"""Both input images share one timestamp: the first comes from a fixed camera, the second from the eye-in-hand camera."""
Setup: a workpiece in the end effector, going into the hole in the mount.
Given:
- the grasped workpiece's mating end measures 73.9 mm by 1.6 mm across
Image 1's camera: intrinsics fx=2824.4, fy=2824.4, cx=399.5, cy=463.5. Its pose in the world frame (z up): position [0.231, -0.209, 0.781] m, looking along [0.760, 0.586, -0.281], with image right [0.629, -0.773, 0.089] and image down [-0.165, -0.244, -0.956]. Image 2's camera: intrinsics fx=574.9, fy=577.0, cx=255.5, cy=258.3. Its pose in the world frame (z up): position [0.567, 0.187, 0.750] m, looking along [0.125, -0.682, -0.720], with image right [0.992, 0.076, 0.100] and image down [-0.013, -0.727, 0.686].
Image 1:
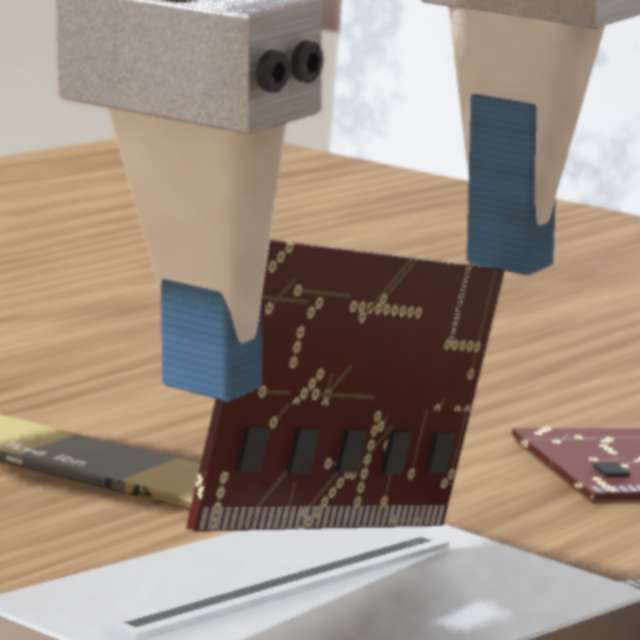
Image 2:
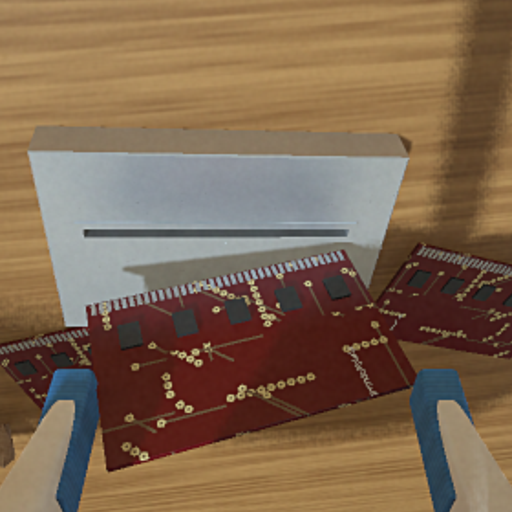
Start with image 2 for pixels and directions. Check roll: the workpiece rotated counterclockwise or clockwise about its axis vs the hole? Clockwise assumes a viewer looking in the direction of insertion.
counterclockwise
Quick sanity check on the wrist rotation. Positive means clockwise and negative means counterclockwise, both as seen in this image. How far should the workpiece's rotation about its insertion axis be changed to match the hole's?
5°
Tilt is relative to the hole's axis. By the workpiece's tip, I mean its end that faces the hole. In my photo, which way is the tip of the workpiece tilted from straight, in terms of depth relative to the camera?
Toward the camera
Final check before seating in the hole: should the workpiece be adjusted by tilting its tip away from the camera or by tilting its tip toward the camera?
It should be adjusted by tilting its tip 2° away from the camera.
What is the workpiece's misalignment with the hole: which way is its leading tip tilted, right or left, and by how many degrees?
Left, 11 degrees
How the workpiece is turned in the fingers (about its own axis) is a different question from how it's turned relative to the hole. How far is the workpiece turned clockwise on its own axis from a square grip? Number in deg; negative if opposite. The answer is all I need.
1
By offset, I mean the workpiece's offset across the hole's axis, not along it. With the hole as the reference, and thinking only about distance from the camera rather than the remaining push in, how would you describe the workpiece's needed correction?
Closer to the camera
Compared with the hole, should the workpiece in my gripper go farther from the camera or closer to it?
It should go closer to the camera.
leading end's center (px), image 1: (322, 528)
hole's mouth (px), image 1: (287, 579)
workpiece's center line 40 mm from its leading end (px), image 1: (377, 294)
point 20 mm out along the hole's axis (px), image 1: (296, 465)
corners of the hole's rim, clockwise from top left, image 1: (124, 622), (419, 536), (432, 540), (137, 627)
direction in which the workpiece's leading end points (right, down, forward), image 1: [-0.23, 0.96, 0.14]
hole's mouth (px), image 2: (219, 233)
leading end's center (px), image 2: (221, 277)
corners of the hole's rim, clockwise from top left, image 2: (84, 229), (347, 229), (345, 237), (85, 237)
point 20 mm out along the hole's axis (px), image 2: (223, 284)
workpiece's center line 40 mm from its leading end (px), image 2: (264, 400)
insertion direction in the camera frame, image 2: [-0.10, -0.69, 0.72]
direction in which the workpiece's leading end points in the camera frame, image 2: [-0.29, -0.69, 0.67]
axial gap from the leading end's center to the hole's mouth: 11 mm
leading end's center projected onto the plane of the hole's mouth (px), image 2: (218, 251)
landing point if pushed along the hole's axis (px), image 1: (317, 590)
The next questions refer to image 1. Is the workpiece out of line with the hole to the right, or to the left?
right
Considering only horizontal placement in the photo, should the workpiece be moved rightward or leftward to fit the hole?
It should be moved leftward.
